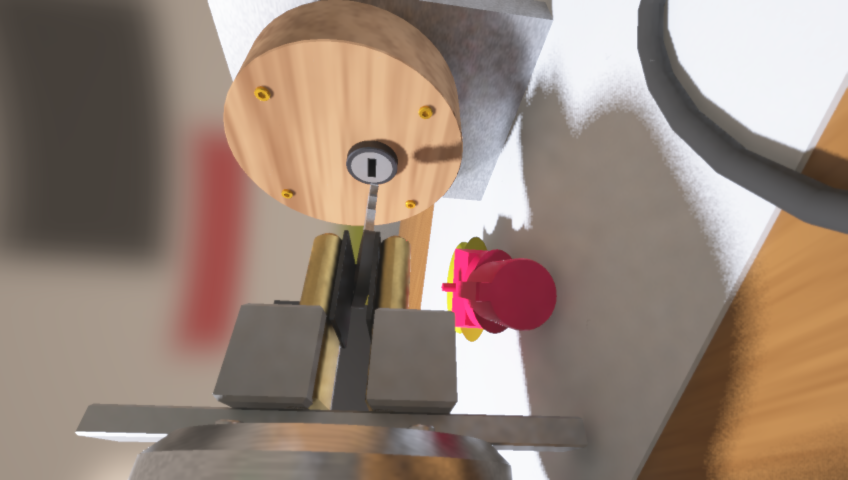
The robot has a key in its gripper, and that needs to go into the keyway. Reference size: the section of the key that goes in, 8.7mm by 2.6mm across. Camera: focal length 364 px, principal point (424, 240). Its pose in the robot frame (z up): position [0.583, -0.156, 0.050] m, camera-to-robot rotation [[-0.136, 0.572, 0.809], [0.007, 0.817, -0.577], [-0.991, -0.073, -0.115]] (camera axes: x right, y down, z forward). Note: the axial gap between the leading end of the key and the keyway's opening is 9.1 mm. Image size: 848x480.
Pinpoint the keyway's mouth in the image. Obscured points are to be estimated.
(371, 167)
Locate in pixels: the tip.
(373, 186)
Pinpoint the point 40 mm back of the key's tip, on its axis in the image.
(360, 290)
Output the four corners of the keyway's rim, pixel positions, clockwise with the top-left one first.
(367, 157), (376, 158), (375, 177), (367, 176)
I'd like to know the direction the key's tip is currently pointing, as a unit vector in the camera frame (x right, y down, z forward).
[0.02, -0.82, 0.57]
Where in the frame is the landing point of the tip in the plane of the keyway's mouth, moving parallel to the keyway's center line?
(375, 168)
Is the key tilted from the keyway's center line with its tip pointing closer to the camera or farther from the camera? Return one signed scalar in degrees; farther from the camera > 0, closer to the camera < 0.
0
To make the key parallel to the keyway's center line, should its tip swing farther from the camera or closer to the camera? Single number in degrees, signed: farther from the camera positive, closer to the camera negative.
0
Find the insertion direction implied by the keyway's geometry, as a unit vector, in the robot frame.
[0.00, -1.00, 0.00]
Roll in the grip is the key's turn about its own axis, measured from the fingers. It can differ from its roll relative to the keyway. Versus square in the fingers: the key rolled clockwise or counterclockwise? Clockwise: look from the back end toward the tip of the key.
clockwise
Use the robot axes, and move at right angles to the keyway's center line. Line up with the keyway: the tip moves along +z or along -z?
+z
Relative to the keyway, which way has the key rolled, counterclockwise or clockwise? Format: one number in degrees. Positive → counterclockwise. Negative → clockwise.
-8
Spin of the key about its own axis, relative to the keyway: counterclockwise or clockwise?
clockwise
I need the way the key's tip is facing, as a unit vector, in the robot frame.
[-0.01, -1.00, -0.02]
